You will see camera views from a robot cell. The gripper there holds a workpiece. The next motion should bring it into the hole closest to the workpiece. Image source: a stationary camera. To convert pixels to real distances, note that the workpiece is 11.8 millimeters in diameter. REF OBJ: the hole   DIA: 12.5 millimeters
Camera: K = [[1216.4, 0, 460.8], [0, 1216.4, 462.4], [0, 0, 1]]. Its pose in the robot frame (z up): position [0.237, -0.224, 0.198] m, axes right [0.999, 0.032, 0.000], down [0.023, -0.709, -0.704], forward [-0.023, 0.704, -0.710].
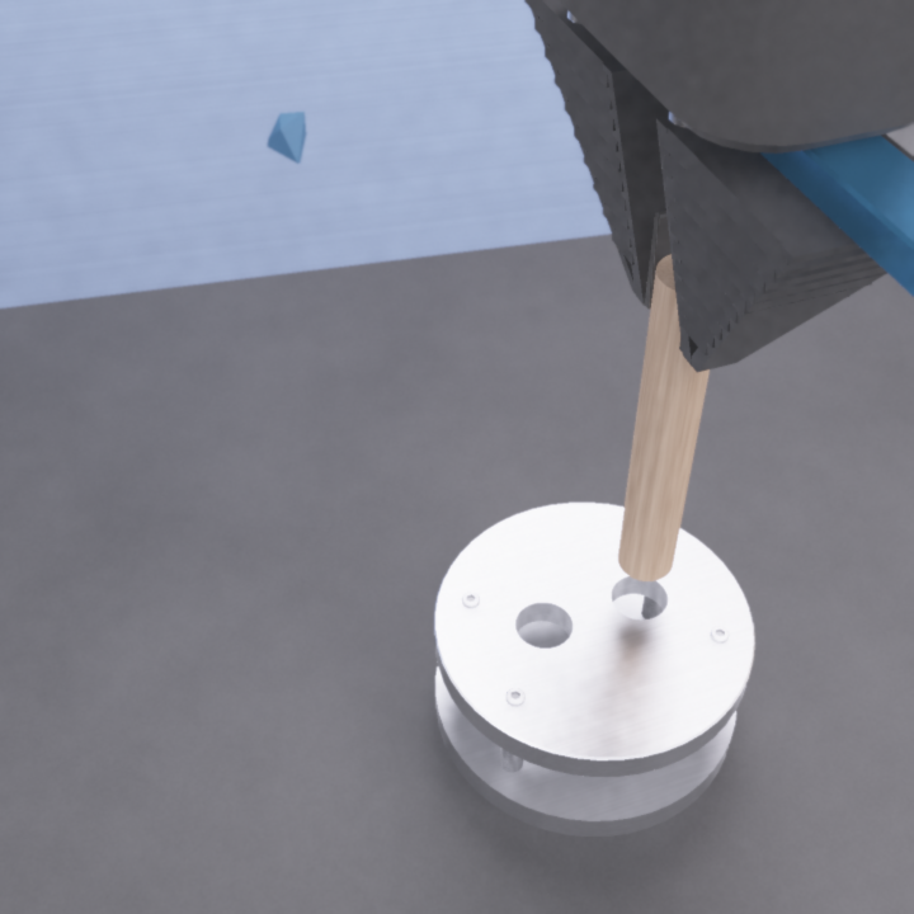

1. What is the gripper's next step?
It's lined up and straight, so guide it straight in.
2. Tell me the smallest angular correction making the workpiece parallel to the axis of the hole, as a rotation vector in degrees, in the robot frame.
[-1, 0, 0]
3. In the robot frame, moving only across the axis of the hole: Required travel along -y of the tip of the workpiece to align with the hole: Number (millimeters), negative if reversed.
0.0
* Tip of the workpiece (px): [645, 559]
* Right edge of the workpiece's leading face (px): [673, 564]
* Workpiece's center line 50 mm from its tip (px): [673, 383]
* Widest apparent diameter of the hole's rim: 58 px
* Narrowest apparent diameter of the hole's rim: 44 px
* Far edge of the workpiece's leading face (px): [648, 539]
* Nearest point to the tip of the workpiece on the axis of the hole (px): [645, 559]
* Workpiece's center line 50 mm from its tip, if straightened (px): [674, 381]
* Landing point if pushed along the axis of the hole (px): [639, 597]
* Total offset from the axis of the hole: 0.1 mm
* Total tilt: 1 deg
